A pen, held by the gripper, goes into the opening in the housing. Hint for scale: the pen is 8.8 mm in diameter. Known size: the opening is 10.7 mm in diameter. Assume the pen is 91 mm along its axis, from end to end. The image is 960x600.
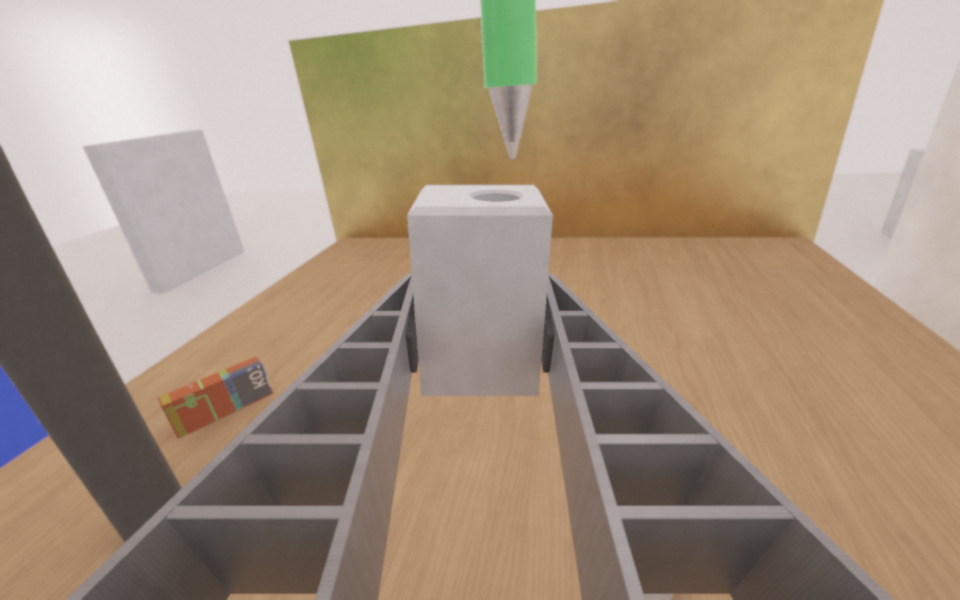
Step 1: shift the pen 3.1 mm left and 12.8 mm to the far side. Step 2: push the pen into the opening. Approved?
Not yet. Tilt the pen's back end 4° right, pivoting on its leading end. Then make that move, and push it straight in.

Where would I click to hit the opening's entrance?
(496, 195)

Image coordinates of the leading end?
(512, 158)

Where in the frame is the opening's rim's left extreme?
(471, 194)

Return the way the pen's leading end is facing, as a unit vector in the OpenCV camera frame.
[0.06, 0.90, 0.43]

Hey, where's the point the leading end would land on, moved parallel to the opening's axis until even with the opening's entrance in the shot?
(510, 210)

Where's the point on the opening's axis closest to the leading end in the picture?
(497, 149)

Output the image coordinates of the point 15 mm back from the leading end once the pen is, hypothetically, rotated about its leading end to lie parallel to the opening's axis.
(515, 64)
